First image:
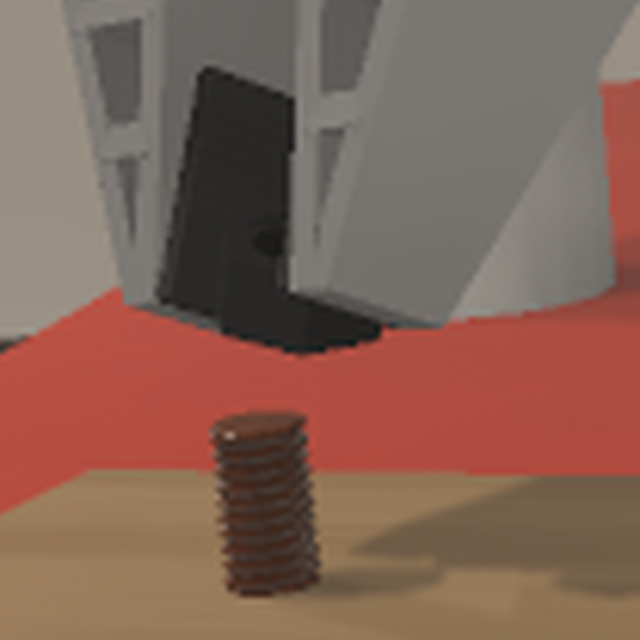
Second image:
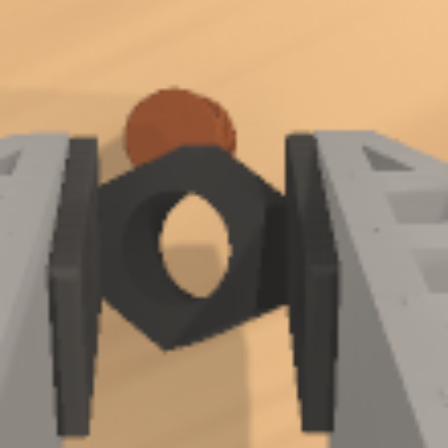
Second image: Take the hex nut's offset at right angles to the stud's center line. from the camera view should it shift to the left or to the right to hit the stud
to the left

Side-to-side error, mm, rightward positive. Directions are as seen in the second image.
4 mm

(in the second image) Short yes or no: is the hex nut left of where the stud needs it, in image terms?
No

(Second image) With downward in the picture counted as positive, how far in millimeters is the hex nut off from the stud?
+8 mm

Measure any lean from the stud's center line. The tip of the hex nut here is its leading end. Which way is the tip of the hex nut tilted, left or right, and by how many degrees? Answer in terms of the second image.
Right, 16 degrees
